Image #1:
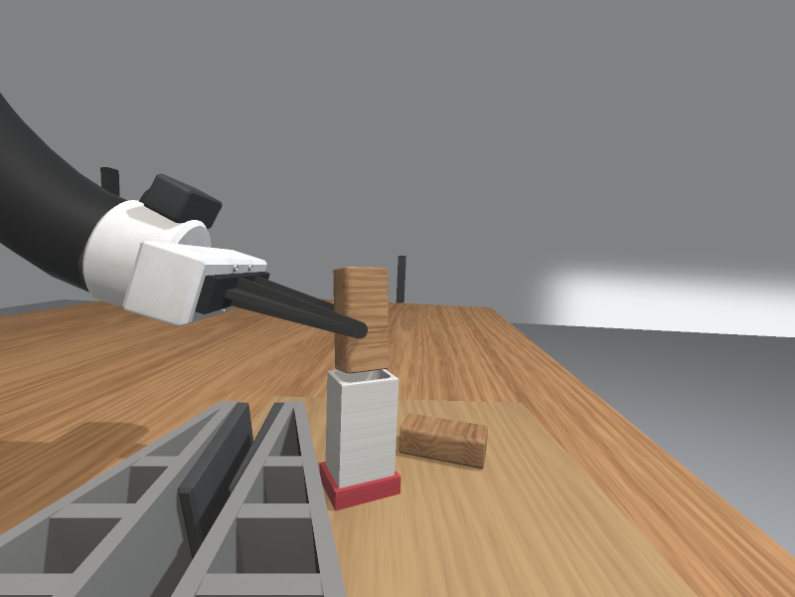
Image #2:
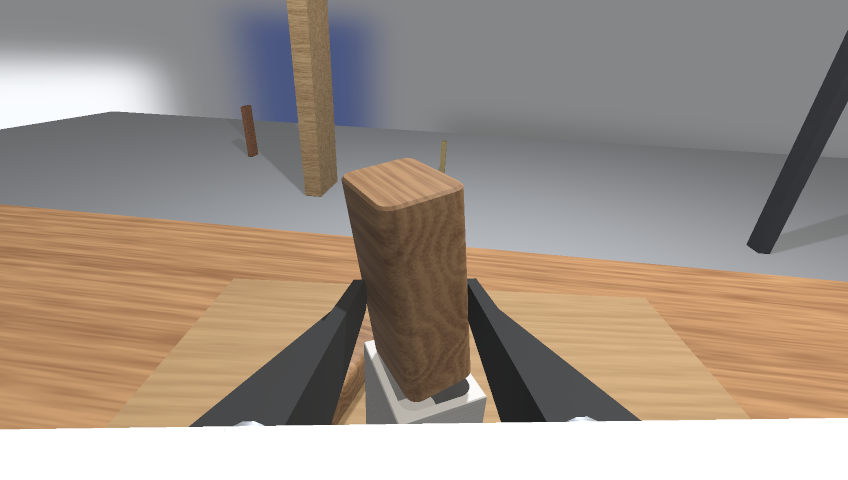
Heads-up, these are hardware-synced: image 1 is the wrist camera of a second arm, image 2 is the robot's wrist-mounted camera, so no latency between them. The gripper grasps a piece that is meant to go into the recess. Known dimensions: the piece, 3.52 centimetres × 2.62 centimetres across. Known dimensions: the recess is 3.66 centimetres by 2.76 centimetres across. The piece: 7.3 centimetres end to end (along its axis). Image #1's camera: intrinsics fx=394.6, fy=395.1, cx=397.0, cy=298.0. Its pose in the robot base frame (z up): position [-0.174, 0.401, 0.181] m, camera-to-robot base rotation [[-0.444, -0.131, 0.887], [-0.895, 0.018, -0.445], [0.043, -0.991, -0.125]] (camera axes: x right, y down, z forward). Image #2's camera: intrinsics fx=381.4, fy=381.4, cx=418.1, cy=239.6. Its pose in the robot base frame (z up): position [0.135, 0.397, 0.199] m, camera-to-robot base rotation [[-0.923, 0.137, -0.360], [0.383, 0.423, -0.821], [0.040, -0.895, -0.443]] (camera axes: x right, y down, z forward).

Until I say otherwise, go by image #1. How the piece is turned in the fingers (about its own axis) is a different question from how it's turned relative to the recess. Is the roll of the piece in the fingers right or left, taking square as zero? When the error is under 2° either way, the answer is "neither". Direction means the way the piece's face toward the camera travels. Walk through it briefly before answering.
Across its tip, its midline runs from (341, 371) to (382, 366)
Square in the fingers, that would run from (339, 369) to (385, 367)
So it's rolled about 28° right
So: Right

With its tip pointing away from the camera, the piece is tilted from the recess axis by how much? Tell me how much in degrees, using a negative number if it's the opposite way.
-8

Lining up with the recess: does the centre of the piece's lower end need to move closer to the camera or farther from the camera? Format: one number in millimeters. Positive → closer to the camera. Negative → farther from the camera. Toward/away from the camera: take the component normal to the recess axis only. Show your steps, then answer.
Image #1: tip at (362, 368), recess at (362, 374)
Image #2: tip at (421, 358), recess at (420, 366)
Let g be the gap along the axis, d the offset away from image #1's camera, and s the offset to the right in image #1
s ≈ -0.1 mm
In image #1 it looks 4.1 mm out along the axis: 0.95 g + 0.31 d = 4.1
In image #2 it looks 0.0 mm across the axis (right is positive): -1.0 d - 0.06 s = 0.0
Solving: g = 4.3 mm, d = 0.0 mm
So: 0.0

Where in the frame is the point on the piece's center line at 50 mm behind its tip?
(361, 300)

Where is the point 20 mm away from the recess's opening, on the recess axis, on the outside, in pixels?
(363, 347)

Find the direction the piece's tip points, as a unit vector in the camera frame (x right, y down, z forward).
[0.02, 1.00, 0.00]

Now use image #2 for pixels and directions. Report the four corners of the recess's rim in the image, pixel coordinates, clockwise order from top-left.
(373, 344), (433, 330), (474, 392), (404, 414)

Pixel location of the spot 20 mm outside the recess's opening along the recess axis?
(422, 326)

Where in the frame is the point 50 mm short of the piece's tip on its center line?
(406, 247)

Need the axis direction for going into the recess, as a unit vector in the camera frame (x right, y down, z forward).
[-0.04, 0.90, 0.44]

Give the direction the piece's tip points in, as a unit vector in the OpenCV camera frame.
[0.09, 0.87, 0.49]

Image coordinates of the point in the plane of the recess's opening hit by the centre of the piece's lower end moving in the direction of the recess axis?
(420, 366)

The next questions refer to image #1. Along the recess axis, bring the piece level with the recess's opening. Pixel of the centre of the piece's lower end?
(362, 374)

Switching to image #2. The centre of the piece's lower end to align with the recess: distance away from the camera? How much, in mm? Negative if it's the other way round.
0.1
